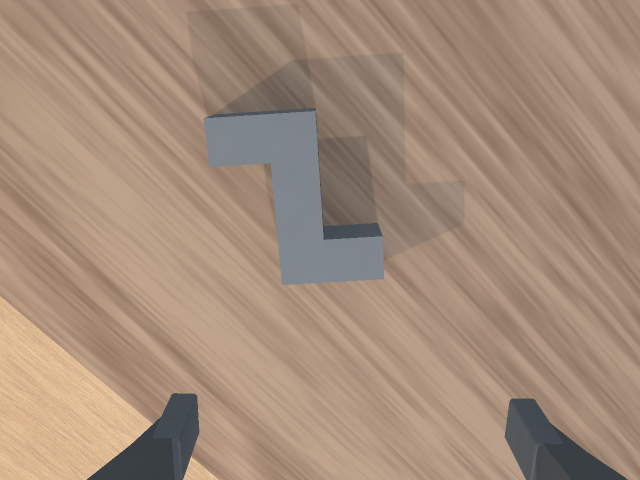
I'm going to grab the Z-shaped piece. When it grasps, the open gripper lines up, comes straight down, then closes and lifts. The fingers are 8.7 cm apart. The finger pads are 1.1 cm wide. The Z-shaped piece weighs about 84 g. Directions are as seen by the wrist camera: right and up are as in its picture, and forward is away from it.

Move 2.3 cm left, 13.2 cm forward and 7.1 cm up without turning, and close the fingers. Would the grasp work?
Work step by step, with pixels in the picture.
Open fingertips: [210, 199] and [375, 201]
Their height above the table: 1.6 cm
Way in: clear.
The fingers overlap it by 1.0 cm from their tips.
Width at the pads: 2.3 cm
Once gripped, the pads press on it head-on.
Weight: about 84 g
Center of mass: [298, 196], 0.1 cm horizontally from the middle of where it's gripped
The pads can hold that.
Answer: Yes.
